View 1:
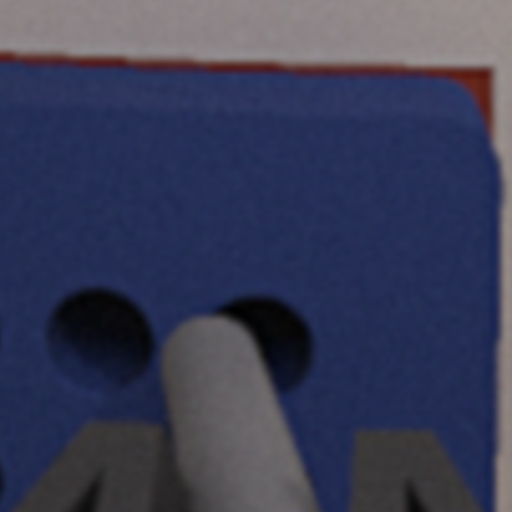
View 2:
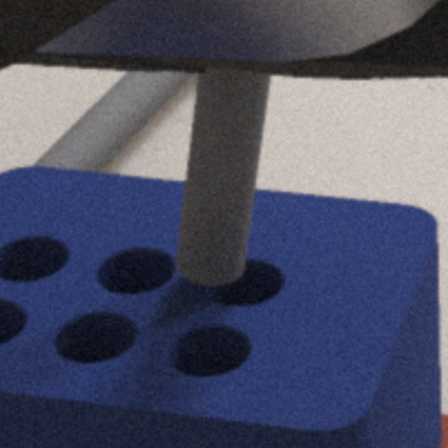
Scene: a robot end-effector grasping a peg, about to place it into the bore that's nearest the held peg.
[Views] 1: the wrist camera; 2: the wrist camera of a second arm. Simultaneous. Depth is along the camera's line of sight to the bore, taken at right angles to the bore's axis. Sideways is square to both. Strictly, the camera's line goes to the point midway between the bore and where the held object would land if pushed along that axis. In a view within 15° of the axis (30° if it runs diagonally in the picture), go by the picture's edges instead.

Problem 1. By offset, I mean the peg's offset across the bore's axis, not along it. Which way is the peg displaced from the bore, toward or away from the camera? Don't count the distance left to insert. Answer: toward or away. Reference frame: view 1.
away
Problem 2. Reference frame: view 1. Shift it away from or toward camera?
Toward
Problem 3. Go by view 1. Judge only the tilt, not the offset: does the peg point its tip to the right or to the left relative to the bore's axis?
Left
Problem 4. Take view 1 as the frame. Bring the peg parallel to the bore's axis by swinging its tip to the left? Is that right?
No
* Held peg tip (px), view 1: x=210, y=362
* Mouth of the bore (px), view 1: x=257, y=350
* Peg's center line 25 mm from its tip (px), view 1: x=240, y=473
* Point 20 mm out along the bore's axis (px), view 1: x=232, y=428
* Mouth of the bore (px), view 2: x=243, y=282
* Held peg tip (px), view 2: x=210, y=264
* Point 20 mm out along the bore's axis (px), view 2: x=231, y=122
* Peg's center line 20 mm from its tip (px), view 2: x=230, y=109
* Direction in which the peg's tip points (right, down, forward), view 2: [-0.17, 0.83, 0.53]
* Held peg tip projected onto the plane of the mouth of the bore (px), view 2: x=211, y=281
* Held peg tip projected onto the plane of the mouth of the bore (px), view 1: x=213, y=355
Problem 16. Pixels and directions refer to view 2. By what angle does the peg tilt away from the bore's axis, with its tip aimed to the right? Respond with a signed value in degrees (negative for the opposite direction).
-10
